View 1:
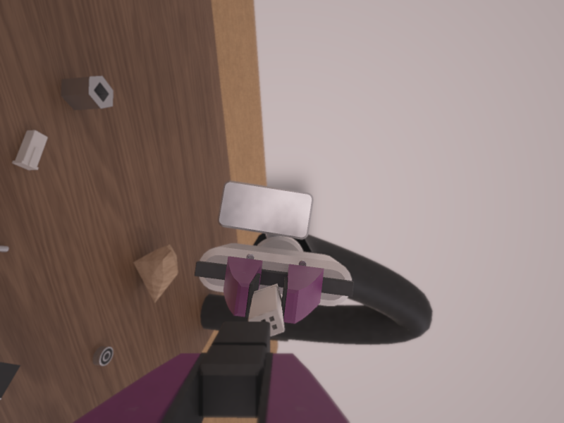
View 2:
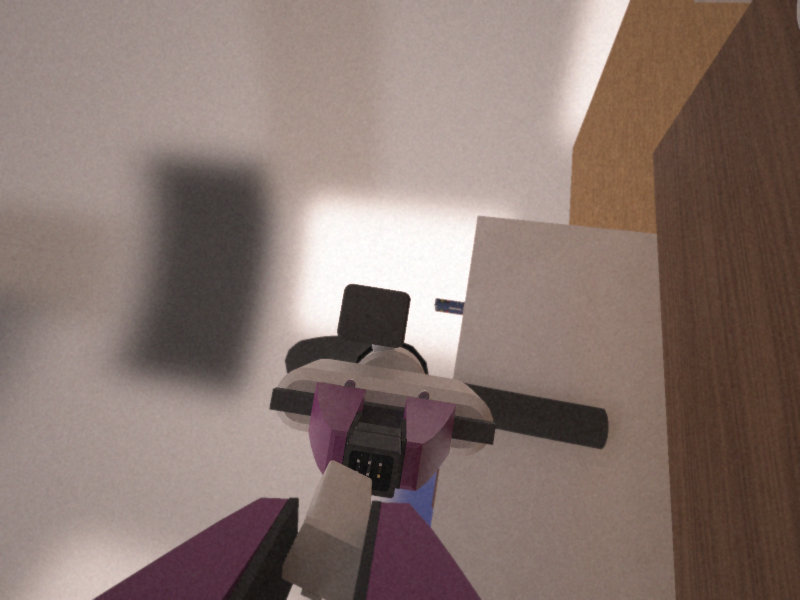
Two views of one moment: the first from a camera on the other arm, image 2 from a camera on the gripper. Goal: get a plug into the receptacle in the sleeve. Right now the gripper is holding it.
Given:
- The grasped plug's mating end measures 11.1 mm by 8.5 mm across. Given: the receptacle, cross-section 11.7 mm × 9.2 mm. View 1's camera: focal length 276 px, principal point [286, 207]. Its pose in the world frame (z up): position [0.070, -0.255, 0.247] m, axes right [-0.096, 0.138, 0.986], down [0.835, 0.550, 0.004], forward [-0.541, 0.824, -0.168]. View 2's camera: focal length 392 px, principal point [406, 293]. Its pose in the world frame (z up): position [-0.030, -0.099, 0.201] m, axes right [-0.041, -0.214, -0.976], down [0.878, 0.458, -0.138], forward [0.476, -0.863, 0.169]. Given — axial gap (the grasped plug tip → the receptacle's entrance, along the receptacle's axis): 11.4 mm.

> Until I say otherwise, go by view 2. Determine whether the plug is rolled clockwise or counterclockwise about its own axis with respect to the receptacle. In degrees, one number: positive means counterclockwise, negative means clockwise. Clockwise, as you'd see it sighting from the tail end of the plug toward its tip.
-18
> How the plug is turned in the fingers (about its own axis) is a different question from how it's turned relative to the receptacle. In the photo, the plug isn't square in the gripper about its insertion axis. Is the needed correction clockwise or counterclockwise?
Counterclockwise
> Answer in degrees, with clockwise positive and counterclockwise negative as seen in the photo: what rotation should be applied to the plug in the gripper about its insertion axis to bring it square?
-25°
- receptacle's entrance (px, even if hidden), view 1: [246, 341]
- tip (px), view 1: [266, 325]
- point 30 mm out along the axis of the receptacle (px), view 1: [258, 306]
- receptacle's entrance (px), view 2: [369, 470]
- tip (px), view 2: [343, 485]
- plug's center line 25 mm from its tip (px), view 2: [330, 548]
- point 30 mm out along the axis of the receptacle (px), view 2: [354, 531]
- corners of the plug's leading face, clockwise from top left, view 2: [331, 458], [373, 479], [356, 513], [313, 492]
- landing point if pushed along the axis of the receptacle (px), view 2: [350, 468]
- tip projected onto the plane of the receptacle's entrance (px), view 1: [263, 341]
